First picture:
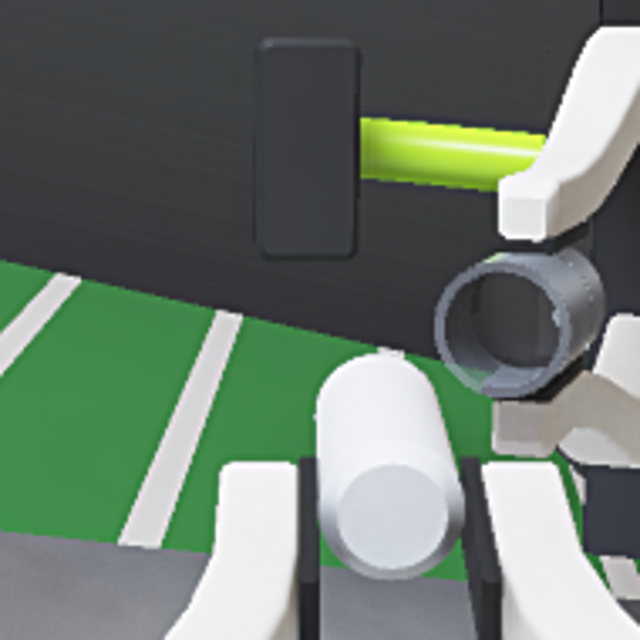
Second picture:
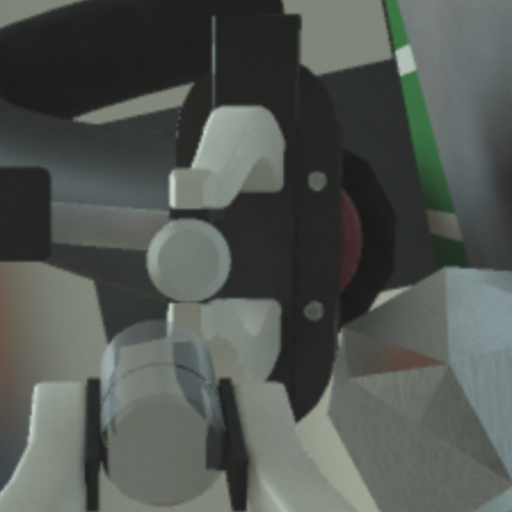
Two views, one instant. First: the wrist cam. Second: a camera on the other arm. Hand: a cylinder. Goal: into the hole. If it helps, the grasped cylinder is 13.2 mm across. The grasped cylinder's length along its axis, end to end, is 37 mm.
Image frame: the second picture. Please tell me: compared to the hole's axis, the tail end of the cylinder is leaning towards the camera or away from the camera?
Away

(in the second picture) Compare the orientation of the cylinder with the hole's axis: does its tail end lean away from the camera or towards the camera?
Away

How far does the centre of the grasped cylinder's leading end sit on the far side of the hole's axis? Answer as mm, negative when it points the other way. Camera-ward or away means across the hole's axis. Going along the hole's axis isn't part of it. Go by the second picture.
-7

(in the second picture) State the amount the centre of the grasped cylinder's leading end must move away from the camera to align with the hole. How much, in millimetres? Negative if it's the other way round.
+7

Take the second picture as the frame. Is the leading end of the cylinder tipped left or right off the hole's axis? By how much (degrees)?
0°
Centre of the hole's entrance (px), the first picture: [501, 330]
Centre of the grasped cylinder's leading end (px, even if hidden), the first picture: [376, 410]
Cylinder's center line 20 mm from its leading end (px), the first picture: [384, 462]
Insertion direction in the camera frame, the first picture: [0.35, -0.15, 0.92]
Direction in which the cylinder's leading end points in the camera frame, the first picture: [0.03, -0.22, 0.98]
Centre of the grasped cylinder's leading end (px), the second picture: [188, 261]
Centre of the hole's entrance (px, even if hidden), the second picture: [156, 372]
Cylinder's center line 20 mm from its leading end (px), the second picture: [187, 257]
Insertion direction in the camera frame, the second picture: [0.00, 0.38, -0.93]
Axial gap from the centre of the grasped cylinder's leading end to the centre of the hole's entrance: 23 mm
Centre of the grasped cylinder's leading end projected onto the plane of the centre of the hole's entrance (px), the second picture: [198, 318]
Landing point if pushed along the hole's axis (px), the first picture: [431, 374]

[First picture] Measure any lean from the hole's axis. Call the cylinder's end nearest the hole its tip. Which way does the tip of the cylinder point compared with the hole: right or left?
Left

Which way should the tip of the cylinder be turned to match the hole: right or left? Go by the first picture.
Right
